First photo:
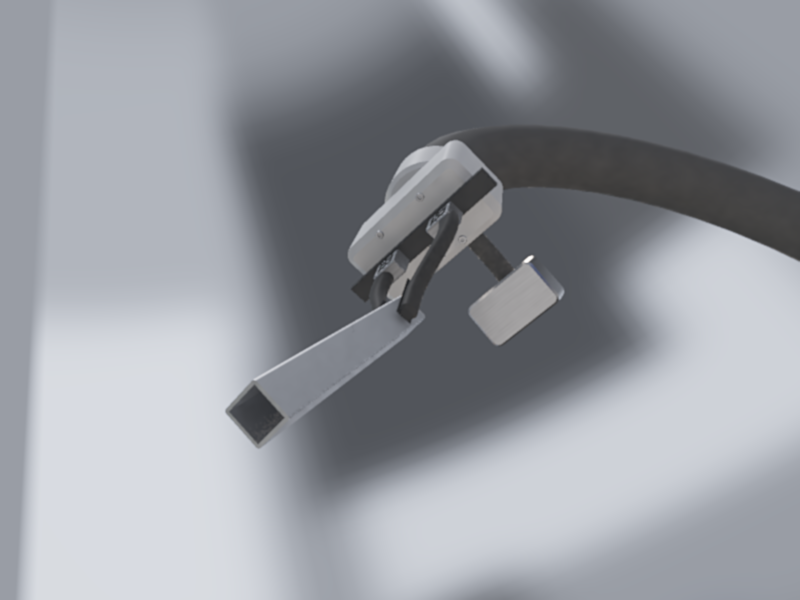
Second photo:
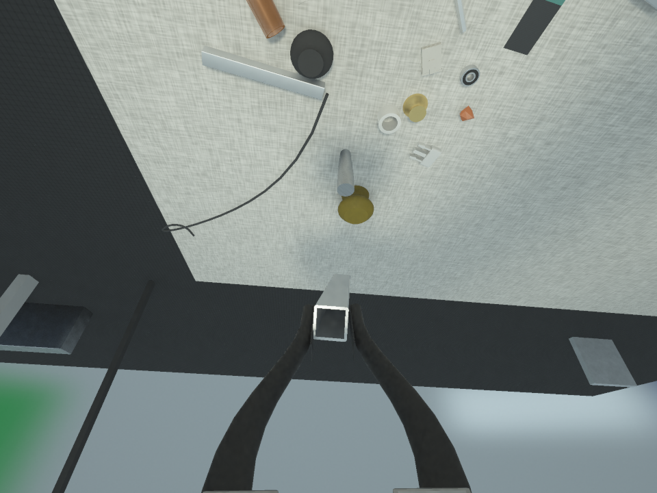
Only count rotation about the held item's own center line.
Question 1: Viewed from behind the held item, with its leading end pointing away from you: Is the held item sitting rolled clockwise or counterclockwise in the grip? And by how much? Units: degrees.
clockwise, 5°
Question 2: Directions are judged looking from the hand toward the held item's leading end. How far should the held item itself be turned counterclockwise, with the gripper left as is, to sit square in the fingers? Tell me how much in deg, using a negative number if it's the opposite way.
5
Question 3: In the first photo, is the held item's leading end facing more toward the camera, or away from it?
toward
